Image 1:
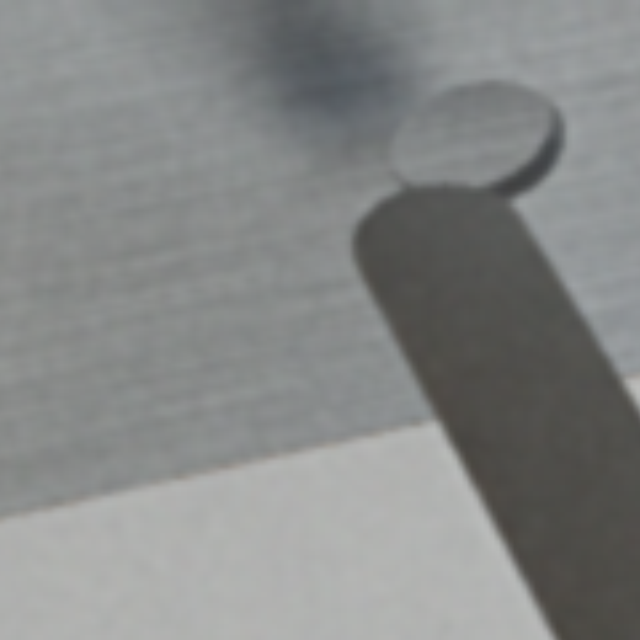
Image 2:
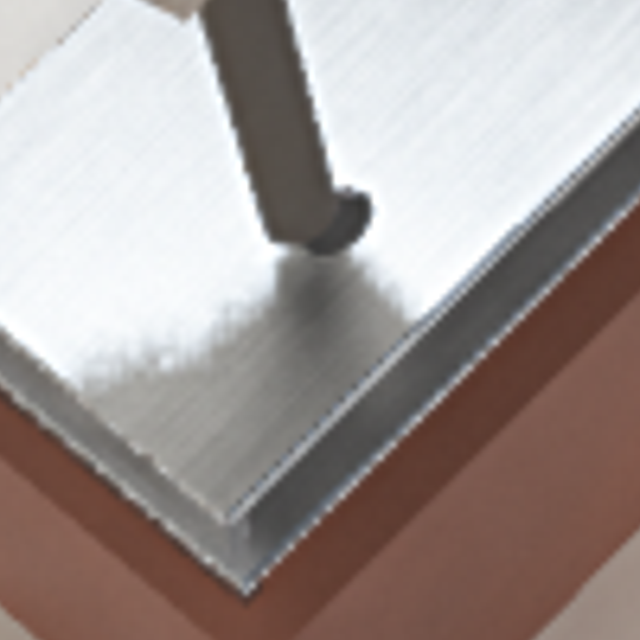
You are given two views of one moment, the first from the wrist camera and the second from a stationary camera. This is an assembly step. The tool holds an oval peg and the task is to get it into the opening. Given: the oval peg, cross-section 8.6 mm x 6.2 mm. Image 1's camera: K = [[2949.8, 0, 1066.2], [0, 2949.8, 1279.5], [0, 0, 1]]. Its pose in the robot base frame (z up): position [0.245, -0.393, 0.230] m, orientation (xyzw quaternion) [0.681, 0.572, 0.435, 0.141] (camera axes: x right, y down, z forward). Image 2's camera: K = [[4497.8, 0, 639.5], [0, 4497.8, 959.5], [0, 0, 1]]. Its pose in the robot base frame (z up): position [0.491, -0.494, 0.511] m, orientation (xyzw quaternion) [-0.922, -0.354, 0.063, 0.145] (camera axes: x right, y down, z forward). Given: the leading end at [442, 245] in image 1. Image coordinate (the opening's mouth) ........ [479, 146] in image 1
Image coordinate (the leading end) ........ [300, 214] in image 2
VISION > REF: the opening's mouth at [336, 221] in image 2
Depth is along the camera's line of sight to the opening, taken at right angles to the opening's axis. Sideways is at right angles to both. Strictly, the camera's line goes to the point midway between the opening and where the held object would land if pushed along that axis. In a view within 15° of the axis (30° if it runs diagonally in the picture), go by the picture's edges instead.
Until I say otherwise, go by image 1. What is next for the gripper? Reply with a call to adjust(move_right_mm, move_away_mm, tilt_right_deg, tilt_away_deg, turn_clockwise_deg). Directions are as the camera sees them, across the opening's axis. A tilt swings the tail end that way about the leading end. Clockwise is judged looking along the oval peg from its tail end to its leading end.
adjust(4.1, 1.7, 1, 2, -11)
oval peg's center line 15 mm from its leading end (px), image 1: [533, 405]
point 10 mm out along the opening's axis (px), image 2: [328, 175]
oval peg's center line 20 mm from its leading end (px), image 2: [274, 119]
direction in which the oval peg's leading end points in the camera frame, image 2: [0.06, 0.30, 0.95]
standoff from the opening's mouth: 8.0 mm
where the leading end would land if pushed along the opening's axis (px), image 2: [307, 251]
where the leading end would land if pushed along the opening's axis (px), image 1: [391, 166]

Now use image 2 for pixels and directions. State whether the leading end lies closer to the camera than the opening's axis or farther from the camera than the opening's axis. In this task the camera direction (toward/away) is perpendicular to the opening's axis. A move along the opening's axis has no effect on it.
closer

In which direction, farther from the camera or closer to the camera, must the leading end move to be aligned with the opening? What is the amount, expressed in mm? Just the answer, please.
2.8 mm farther
